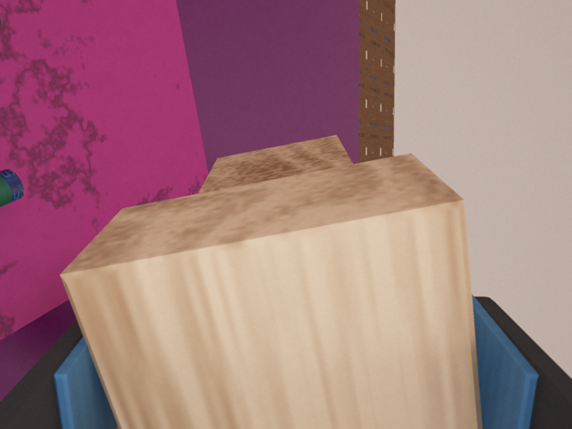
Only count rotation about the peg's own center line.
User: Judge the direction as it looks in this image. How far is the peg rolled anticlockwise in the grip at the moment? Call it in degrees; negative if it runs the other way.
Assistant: 11

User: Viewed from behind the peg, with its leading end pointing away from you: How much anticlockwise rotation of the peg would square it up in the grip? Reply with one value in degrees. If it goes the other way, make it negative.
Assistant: -11
